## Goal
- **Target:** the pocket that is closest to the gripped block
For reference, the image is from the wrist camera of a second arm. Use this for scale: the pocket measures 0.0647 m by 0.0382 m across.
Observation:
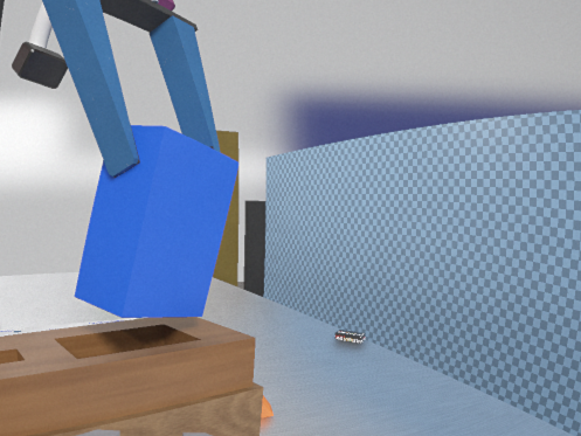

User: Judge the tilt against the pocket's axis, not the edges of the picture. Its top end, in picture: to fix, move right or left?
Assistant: left

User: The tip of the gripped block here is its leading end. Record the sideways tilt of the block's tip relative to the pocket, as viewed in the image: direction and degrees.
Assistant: Left, 13°

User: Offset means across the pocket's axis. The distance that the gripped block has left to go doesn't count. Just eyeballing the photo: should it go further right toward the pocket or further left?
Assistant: It should go further left.

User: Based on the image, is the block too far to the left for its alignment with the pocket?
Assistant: No

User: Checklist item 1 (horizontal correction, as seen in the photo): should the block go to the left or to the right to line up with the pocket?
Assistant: Left
